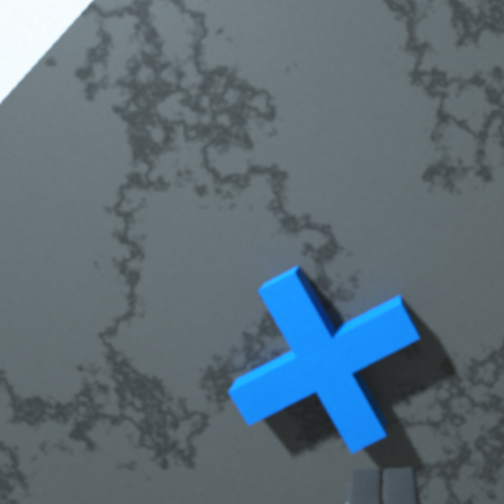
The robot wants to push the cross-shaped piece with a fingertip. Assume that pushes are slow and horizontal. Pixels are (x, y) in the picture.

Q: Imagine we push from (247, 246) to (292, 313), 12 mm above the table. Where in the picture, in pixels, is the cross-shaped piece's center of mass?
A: (325, 359)

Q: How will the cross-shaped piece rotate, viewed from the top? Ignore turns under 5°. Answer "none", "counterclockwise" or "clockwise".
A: none
